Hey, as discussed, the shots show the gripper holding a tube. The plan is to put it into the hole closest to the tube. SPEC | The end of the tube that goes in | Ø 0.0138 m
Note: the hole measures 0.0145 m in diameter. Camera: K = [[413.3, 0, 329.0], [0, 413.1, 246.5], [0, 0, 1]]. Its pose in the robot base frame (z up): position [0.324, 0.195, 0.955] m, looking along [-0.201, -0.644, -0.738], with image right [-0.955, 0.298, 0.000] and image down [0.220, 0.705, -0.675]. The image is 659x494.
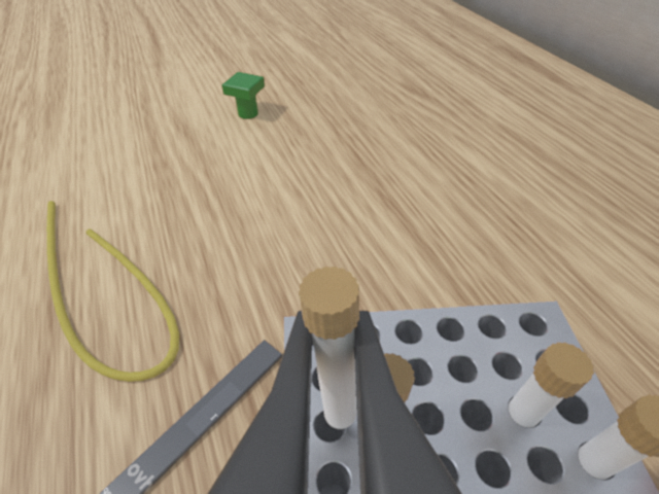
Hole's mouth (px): x=329, y=424
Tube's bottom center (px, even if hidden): x=340, y=413
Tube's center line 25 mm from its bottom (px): x=338, y=387
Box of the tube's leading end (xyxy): [326, 399, 355, 427]
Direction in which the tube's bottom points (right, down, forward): [0.06, 0.69, 0.72]
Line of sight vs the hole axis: 19 deg
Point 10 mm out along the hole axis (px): x=329, y=416
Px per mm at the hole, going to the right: 2.2
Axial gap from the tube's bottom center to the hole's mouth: 11.9 mm
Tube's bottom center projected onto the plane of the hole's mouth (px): x=340, y=423
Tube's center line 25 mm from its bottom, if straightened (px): x=341, y=388
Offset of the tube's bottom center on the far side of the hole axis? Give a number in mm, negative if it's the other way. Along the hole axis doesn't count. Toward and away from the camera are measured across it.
0.9
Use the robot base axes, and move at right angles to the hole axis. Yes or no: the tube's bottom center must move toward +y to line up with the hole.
No
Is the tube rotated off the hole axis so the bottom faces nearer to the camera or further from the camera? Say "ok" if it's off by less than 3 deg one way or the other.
ok
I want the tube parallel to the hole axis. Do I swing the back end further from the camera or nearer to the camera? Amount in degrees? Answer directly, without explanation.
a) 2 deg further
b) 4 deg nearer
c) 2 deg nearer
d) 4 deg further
c
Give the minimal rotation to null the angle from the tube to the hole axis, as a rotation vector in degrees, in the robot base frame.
[-3, -3, 0]
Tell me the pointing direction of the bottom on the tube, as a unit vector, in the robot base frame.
[-0.05, 0.04, -1.00]
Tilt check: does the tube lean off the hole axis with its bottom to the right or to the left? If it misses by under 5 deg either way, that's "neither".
neither
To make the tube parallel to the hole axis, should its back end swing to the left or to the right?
Right
